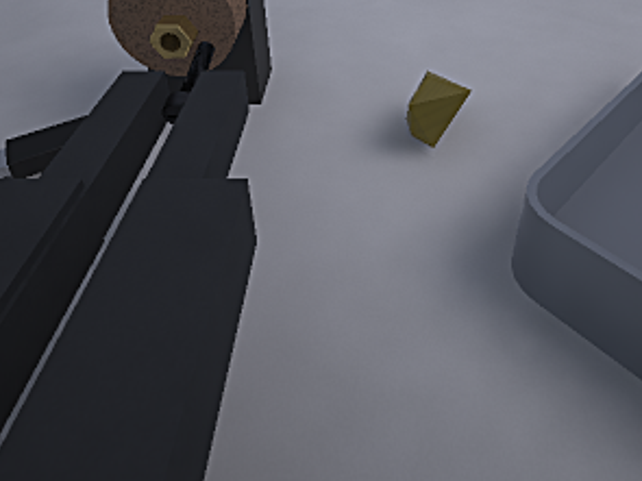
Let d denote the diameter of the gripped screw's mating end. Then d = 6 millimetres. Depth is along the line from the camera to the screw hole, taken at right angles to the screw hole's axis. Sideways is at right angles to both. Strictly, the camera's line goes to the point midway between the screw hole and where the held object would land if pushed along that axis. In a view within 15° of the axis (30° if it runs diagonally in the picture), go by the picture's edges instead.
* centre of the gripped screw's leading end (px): [206, 47]
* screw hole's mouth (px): [170, 42]
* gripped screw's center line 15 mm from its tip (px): [195, 78]
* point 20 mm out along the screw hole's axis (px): [149, 72]
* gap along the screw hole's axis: 4 mm
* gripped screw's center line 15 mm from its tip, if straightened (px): [194, 70]
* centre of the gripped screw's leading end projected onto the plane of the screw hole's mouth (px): [209, 42]
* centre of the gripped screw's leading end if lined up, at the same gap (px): [166, 47]
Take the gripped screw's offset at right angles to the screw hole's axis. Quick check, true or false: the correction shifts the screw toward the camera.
False
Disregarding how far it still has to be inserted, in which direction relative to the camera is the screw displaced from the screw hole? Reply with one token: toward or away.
toward
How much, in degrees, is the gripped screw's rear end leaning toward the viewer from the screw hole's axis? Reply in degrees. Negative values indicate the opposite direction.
-10
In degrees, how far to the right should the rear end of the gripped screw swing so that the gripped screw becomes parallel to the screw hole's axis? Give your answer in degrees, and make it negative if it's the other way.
-6
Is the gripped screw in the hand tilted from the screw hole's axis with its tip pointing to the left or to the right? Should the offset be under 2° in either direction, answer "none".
left
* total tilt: 12°
